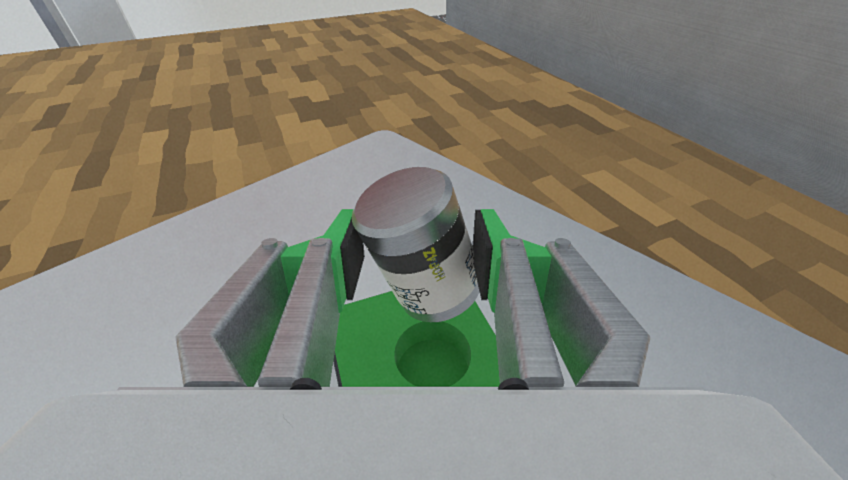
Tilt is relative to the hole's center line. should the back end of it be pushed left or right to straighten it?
right

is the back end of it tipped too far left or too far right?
left

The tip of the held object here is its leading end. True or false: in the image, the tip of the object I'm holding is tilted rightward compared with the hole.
True

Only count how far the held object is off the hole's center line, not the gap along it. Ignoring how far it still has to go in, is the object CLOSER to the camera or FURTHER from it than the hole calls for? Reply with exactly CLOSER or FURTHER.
FURTHER

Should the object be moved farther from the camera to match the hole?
No

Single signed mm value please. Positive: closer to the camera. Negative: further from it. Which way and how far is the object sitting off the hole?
-6.8

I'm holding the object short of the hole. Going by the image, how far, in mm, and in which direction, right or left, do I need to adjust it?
3.4 mm, left

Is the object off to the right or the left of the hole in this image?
The right

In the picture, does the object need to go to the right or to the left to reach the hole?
It needs to go to the left.
